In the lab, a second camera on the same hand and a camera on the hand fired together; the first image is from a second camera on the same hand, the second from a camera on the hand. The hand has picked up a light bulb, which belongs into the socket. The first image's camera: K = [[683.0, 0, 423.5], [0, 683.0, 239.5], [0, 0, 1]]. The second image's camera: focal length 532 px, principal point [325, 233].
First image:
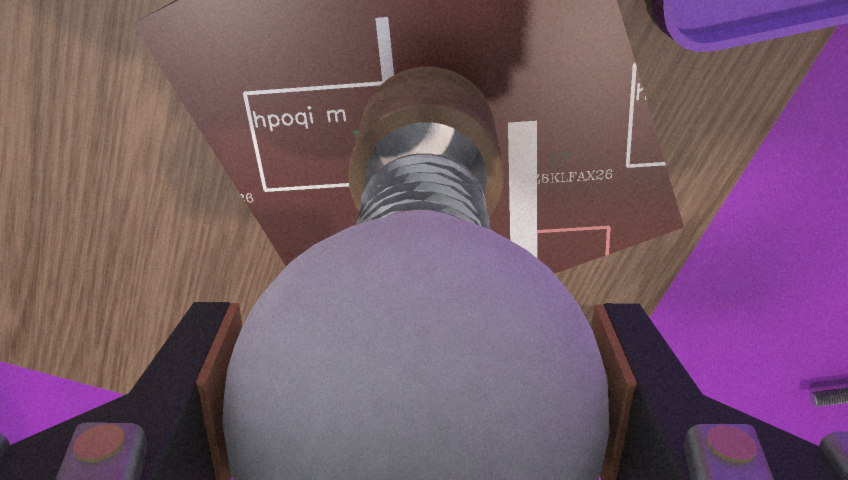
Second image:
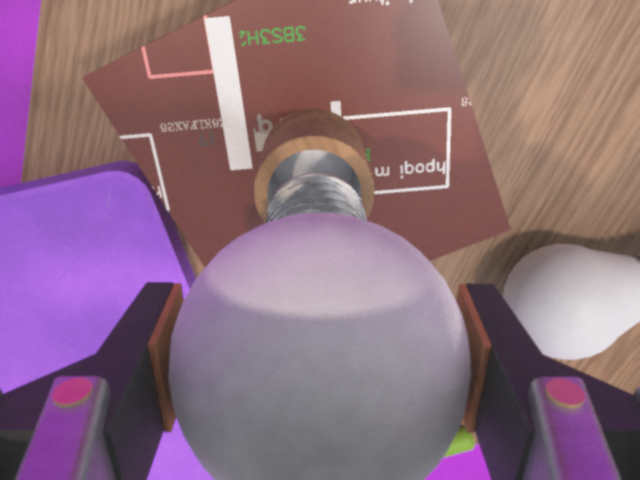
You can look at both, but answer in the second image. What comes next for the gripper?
It's lined up and straight, so push it straight in.
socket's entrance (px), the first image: [426, 180]
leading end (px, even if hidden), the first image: [423, 209]
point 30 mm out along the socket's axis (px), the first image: [424, 247]
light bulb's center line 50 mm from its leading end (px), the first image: [417, 370]
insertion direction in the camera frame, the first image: [0.02, -0.49, 0.87]
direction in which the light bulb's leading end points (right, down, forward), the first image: [0.02, -0.49, 0.87]
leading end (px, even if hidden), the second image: [316, 216]
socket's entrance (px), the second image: [314, 194]
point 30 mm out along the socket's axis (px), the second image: [315, 244]
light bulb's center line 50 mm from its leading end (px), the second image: [319, 335]
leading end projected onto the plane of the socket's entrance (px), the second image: [315, 194]
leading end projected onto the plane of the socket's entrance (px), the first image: [424, 180]
